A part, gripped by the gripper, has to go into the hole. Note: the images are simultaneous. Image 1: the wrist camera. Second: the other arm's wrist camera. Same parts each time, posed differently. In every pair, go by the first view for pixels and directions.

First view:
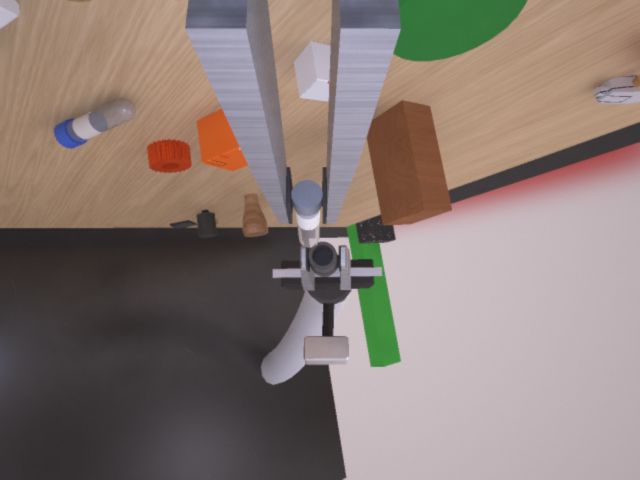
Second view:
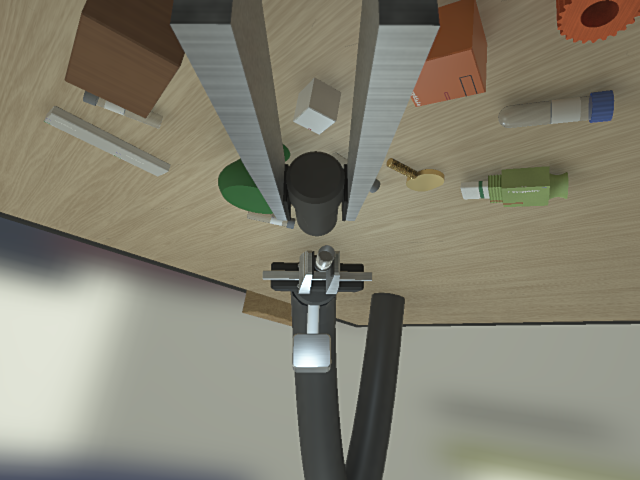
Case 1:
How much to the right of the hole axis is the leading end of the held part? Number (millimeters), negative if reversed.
-5
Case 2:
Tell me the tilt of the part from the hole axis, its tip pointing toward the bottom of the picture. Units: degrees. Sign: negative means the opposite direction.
+10
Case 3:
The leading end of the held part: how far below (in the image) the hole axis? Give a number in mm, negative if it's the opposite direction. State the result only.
-1
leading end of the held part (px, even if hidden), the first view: x=309, y=238
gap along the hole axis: 61 mm

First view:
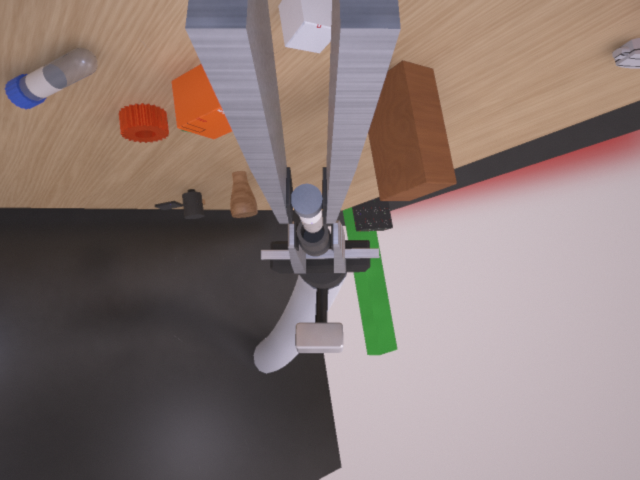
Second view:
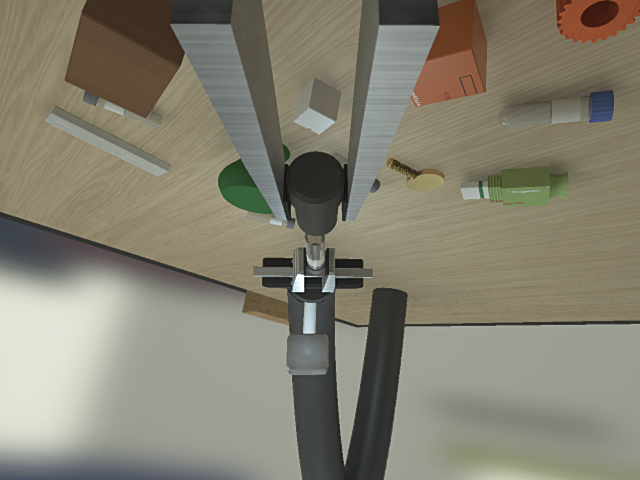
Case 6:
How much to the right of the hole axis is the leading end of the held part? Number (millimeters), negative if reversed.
+2
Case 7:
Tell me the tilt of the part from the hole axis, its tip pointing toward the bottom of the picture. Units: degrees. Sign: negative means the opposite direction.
0
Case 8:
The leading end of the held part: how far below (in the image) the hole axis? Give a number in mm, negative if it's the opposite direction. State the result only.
0
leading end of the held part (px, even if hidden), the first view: x=312, y=222
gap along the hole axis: 27 mm

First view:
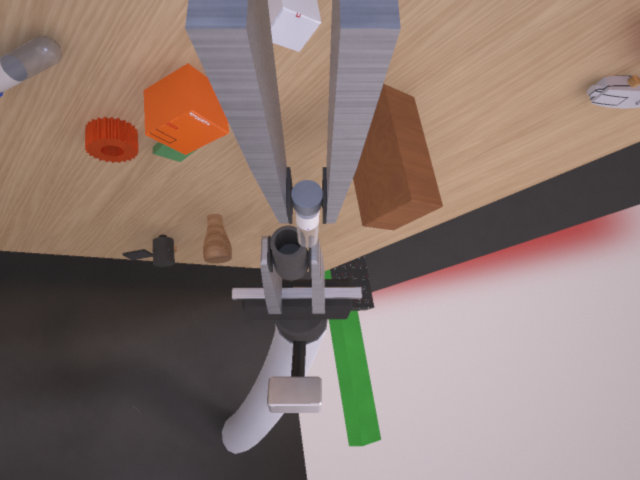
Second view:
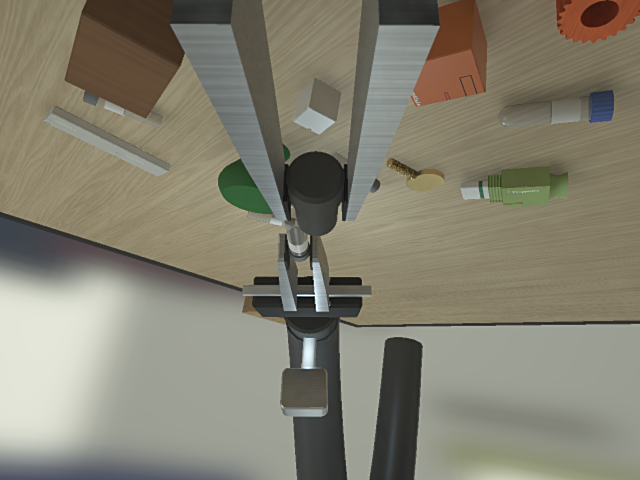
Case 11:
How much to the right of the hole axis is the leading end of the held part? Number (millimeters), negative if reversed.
+11
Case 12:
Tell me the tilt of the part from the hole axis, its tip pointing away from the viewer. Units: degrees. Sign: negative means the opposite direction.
0
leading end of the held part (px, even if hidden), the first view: x=307, y=238
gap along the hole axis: 2 mm
